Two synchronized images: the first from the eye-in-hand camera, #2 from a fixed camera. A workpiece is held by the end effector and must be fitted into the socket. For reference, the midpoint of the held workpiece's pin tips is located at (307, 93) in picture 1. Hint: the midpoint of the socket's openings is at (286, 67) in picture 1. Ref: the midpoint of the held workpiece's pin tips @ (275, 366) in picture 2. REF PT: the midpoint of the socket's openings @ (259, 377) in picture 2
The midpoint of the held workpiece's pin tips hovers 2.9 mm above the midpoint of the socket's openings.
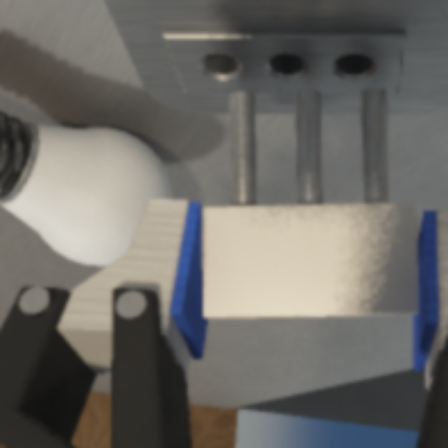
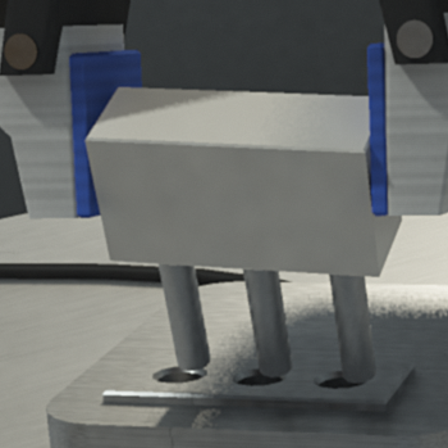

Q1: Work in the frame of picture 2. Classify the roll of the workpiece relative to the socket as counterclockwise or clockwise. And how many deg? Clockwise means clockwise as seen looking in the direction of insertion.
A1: clockwise, 1°
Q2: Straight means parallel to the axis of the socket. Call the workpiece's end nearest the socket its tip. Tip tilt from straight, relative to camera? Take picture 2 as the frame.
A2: 20° away from the camera.
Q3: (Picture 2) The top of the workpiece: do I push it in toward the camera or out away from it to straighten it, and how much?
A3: Out away from the camera, 20 degrees
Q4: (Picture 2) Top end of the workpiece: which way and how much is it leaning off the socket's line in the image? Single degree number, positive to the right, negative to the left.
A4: -4°
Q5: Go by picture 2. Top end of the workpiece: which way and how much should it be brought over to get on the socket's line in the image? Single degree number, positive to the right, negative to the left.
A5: 4°
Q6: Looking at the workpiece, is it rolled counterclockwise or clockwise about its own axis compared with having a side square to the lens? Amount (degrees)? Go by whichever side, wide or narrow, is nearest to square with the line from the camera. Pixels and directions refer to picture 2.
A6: clockwise, 21°
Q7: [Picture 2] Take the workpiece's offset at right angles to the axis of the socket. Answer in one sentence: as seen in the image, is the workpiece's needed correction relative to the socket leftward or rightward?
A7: Its needed correction is leftward.
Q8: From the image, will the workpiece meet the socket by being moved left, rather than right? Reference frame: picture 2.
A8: Yes
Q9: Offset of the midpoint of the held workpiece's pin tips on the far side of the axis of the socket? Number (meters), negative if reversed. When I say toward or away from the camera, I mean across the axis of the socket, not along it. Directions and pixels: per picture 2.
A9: -0.0047
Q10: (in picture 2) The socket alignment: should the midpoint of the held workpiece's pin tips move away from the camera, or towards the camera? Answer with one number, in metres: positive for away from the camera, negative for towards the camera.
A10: 0.0047
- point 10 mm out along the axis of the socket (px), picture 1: (284, 115)
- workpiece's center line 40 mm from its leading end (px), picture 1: (312, 312)
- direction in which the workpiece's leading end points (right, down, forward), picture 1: [-0.02, -1.00, 0.02]
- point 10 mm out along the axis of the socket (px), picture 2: (254, 308)
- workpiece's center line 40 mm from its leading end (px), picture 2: (237, 118)
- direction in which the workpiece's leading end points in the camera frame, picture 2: [0.11, 0.78, 0.61]
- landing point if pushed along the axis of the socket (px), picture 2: (277, 386)
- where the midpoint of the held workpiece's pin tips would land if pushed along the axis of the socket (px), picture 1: (308, 79)
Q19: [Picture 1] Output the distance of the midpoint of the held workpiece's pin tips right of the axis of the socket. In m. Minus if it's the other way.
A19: 0.0040
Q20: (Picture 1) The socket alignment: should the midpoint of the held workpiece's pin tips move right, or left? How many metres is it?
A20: left, 0.0040 m
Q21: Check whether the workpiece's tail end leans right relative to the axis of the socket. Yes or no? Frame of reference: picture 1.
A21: yes
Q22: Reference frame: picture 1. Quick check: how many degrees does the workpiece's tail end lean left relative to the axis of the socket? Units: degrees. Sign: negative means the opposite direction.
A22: -4
